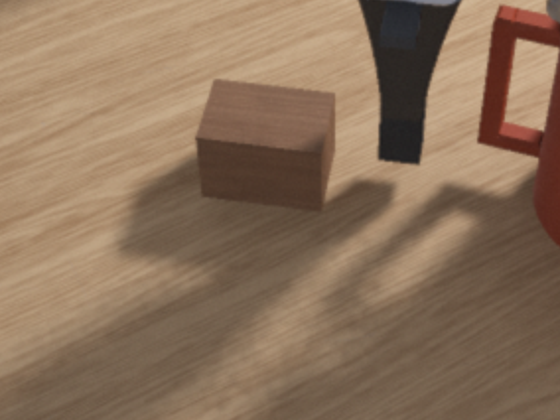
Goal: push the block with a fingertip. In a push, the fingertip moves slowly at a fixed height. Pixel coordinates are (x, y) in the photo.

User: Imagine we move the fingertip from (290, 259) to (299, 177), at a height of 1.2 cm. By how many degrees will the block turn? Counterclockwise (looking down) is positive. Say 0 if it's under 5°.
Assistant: 17
